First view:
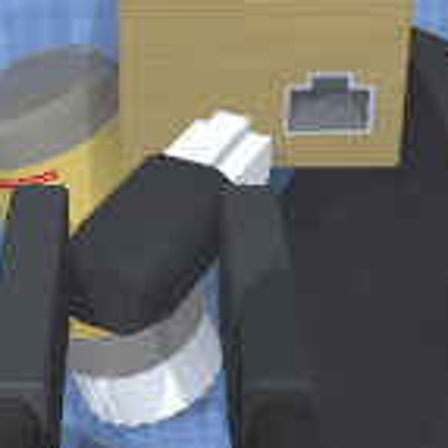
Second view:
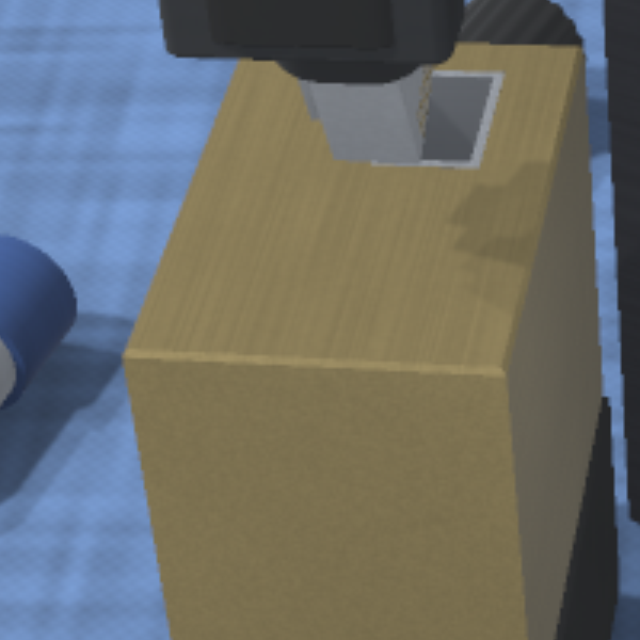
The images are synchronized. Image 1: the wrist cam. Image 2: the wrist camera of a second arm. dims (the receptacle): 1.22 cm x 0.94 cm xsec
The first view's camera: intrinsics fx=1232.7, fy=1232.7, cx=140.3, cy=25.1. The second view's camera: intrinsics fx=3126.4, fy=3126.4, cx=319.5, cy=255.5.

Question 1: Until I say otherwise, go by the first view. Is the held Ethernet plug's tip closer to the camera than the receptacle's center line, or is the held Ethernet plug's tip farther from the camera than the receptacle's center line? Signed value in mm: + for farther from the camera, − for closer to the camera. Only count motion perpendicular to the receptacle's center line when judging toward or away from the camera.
-4
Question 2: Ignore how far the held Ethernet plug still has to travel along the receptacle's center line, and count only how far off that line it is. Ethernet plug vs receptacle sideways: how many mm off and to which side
15 mm, left
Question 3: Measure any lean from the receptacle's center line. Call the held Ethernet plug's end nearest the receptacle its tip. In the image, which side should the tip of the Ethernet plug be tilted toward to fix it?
Left
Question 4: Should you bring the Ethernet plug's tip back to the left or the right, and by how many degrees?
The left, 27°
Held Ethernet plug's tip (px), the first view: x=234, y=147
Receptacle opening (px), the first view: x=328, y=110
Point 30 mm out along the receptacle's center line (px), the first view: x=360, y=214
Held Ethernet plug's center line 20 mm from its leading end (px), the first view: x=173, y=215
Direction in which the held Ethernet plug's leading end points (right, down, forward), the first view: [0.46, -0.37, 0.80]
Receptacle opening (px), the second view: x=439, y=118
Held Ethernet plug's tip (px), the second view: x=387, y=96
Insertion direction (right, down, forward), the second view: [0.10, 0.80, 0.59]
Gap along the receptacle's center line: 13 mm
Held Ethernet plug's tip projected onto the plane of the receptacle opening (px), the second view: x=400, y=229
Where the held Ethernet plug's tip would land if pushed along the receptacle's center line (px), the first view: x=228, y=107
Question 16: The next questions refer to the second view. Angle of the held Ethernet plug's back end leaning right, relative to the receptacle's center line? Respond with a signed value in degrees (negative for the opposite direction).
-5
